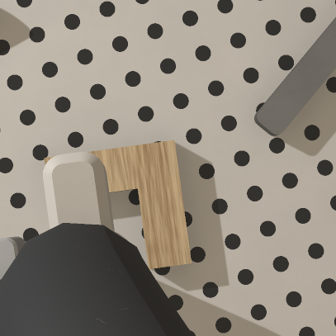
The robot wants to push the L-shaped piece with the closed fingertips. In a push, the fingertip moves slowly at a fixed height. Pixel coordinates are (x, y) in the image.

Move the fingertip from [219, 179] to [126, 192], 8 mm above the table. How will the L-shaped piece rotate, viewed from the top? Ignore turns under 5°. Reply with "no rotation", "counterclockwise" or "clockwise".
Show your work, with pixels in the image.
In the image, it goes mostly left.
The center of mass is at [132, 191].
The push's line passes through the center of mass.
Pushing left, through the center of mass, slides it with almost no turn.
Answer: no rotation
